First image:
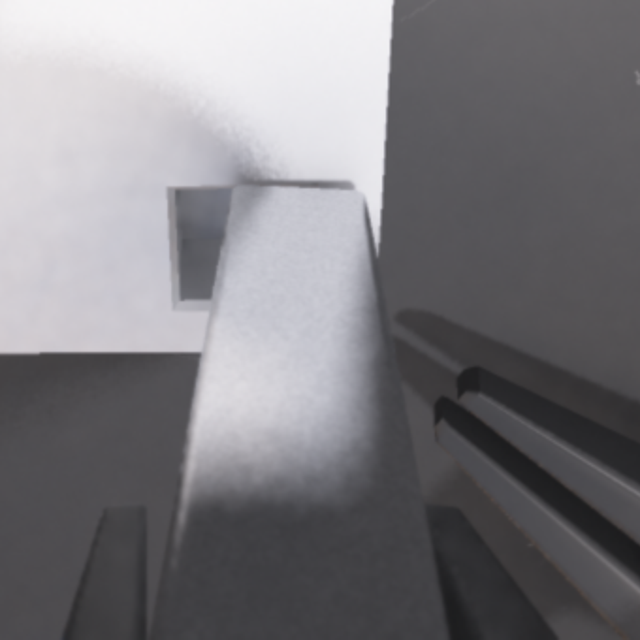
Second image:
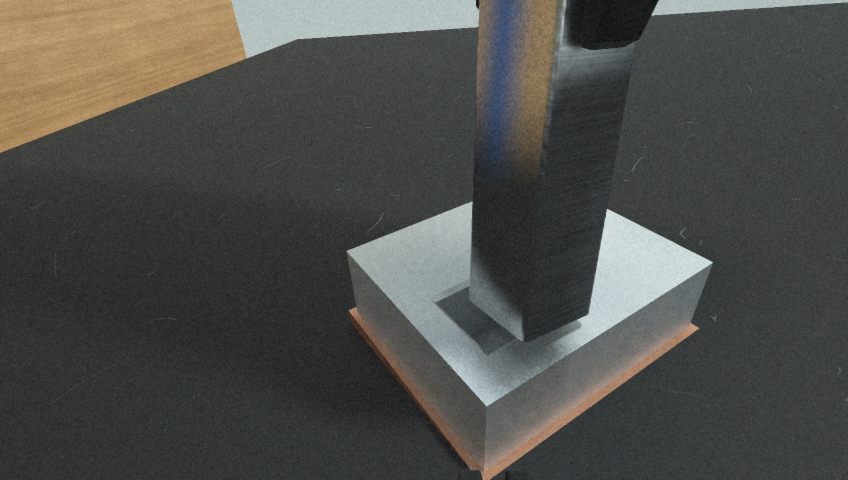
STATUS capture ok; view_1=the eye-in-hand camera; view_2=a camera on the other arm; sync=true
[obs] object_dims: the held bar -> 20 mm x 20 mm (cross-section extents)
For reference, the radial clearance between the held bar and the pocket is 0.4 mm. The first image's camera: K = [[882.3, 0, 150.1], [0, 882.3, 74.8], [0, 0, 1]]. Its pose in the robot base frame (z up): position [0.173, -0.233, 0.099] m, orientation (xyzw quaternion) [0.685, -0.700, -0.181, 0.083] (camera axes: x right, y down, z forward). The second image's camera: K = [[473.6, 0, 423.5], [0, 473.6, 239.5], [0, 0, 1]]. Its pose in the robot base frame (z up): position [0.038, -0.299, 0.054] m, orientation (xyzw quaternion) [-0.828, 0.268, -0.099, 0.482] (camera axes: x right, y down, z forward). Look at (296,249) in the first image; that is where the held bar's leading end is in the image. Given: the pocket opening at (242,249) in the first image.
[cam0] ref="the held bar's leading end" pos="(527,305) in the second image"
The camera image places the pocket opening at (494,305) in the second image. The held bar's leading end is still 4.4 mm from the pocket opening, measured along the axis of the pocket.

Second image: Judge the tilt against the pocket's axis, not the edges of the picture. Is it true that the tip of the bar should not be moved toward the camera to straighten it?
Yes
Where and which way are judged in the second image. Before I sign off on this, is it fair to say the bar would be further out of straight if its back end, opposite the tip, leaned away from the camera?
Yes
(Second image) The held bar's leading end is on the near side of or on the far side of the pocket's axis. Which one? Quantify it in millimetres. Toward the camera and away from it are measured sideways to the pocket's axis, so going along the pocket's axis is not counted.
4 mm to the near side
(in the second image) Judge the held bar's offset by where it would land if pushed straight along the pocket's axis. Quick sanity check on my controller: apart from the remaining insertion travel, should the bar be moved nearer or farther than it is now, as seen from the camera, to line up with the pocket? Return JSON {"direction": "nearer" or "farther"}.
{"direction": "farther"}
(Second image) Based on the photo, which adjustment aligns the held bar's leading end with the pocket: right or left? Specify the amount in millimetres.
8 mm left
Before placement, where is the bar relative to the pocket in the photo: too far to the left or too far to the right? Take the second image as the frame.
It's too far to the right.
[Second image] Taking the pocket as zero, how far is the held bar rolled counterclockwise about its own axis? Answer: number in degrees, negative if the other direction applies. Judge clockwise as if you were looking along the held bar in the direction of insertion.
-1
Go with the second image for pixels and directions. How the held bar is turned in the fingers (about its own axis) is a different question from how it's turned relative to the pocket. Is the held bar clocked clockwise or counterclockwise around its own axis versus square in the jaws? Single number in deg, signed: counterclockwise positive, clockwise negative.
1
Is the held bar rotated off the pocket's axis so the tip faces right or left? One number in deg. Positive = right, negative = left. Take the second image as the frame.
0
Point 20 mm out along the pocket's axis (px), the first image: (249,330)
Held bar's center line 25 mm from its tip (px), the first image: (296,339)
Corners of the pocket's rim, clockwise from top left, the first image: (174,193), (310,191), (307,304), (179,305)
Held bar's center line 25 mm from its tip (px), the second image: (537,204)
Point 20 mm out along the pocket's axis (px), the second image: (497,238)
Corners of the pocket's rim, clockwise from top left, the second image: (435,298), (499,267), (556,311), (488,350)
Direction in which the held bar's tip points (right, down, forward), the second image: [0.01, 0.89, 0.45]
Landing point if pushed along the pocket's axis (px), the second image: (525,319)
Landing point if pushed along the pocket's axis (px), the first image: (293,233)
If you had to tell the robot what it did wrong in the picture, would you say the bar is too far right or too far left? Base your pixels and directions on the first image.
I'd say it's too far right.
